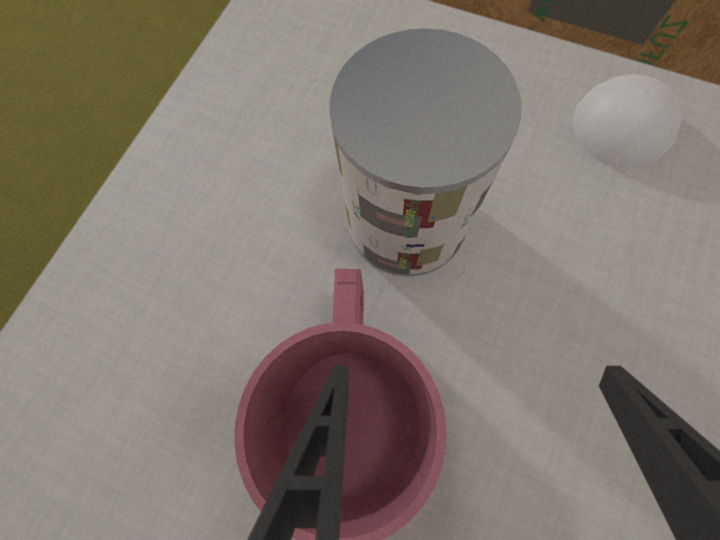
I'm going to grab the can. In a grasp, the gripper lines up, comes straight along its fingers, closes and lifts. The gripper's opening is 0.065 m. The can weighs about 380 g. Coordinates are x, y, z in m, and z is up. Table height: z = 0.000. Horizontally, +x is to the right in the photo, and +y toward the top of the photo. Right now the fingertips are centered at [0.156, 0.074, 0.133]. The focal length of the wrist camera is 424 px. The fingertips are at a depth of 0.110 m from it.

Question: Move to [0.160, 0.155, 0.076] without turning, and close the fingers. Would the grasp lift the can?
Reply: No.

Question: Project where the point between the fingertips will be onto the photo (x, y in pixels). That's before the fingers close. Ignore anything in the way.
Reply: [439, 197]
